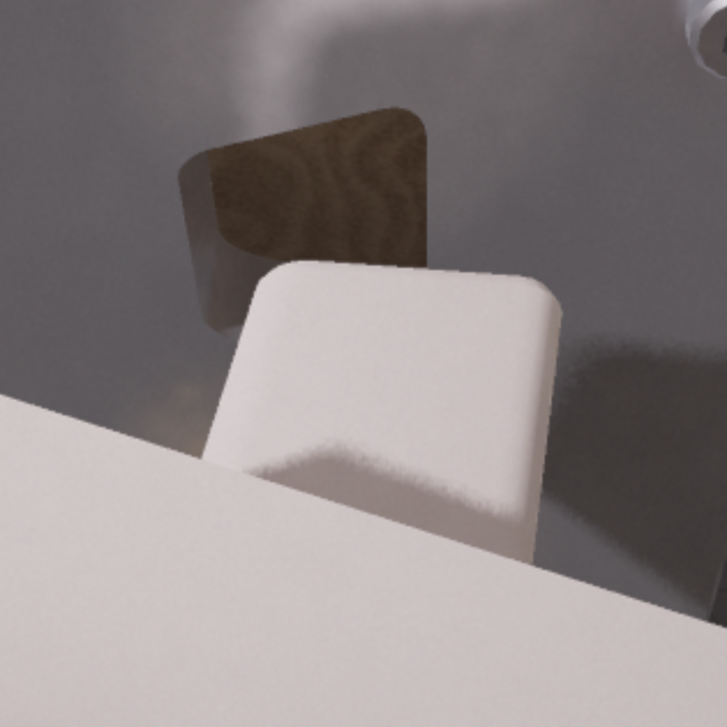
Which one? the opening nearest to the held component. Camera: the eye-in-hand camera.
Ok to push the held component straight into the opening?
Not yet. Tilt the held component's tail end 6.7° right, pivoting on its tip. Roll it 13.6° counterclockwise, as seen from its tail end. Shift the held component 4.3 mm left and 2.0 mm farther from the camera. Then push it straight in.

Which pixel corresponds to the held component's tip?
(371, 380)

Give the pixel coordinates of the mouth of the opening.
(305, 254)

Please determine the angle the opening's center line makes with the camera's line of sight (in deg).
47.7°

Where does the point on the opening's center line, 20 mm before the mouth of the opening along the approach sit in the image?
(266, 552)

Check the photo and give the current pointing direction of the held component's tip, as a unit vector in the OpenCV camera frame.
[0.32, -0.69, 0.65]

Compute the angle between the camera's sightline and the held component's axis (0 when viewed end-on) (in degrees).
53.5°

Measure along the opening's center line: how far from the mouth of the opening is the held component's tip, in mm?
10.2 mm

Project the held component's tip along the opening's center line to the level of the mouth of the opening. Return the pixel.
(382, 239)

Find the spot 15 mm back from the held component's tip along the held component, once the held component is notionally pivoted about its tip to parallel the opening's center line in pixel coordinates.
(350, 646)

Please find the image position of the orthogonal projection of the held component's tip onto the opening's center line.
(287, 392)
